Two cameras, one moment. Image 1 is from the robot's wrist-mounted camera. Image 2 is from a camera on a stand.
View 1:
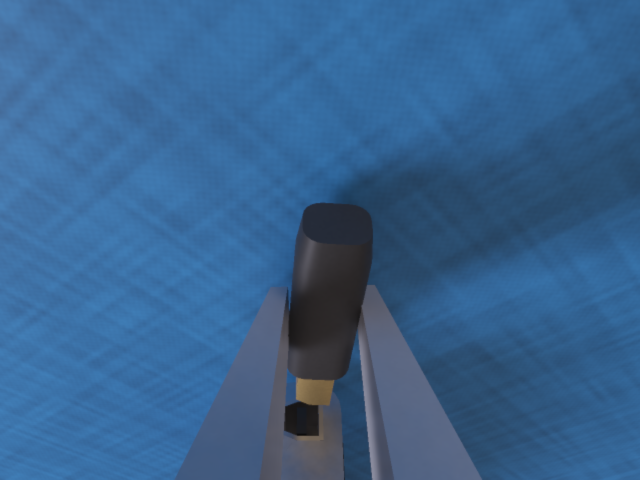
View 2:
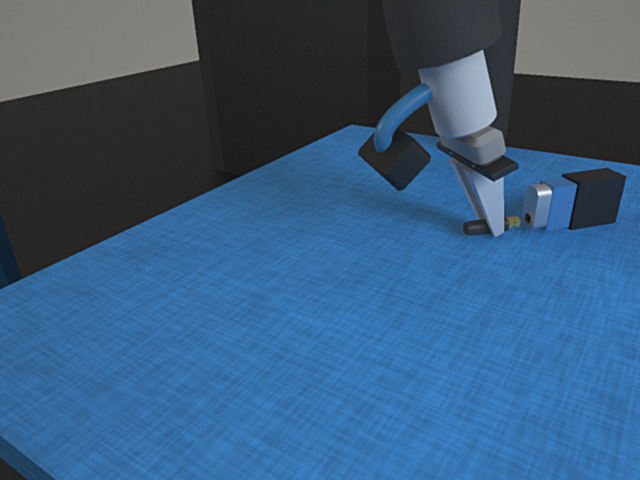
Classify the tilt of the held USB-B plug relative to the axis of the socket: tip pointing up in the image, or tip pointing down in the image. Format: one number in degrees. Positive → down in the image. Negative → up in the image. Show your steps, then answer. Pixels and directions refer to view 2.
Tip at (518, 221)
30 mm back along its center line: (486, 226)
If it were straight, that would be at (488, 226)
The difference has a component of 0.6 px up in the image
At about 1.14 px/mm, that's 0.6 / 1.14 = 0.5 mm
Its tail end leans asin(0.5 / 30) = 1° that way, so its tip points down in the image
So: +1
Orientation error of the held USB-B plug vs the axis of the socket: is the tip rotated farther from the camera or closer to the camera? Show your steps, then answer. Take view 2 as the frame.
If it were straight, the held USB-B plug would be seen about 57° from end-on
It's seen about 61° from end-on
Its tail end leans 61 - 57 = 4° farther from the camera, so its tip points closer to the camera
So: closer
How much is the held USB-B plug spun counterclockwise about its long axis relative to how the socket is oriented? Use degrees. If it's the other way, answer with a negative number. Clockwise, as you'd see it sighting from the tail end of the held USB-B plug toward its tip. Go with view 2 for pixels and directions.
0
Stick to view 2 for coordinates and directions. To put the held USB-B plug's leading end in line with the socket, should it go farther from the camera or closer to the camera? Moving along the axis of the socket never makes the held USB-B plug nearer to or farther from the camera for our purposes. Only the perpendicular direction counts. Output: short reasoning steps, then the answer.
View 2: tip at (518, 221), socket at (527, 218)
View 1: tip at (312, 389), socket at (301, 418)
Let g be the gap along the axis, d the offset away from view 2's camera, and s the offset downward in view 2
s ≈ 1.5 mm
In view 2 it looks 8.2 mm out along the axis: 0.83 g + 0.56 d = 8.2
In view 1 it looks 2.5 mm across the axis (right is positive): 0.88 d - 0.48 s = 2.5
Solving: g = 7.4 mm, d = 3.7 mm
So: closer
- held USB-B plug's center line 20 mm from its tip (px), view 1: (320, 334)
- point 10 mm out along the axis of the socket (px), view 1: (301, 395)
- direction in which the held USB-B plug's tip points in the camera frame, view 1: [-0.09, 0.72, 0.68]
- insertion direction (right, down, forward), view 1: [-0.02, 0.71, 0.70]
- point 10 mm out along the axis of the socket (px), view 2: (517, 220)
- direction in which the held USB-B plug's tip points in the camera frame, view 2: [0.98, -0.13, 0.15]
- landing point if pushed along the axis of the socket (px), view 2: (525, 220)
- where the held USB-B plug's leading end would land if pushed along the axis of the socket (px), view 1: (312, 406)
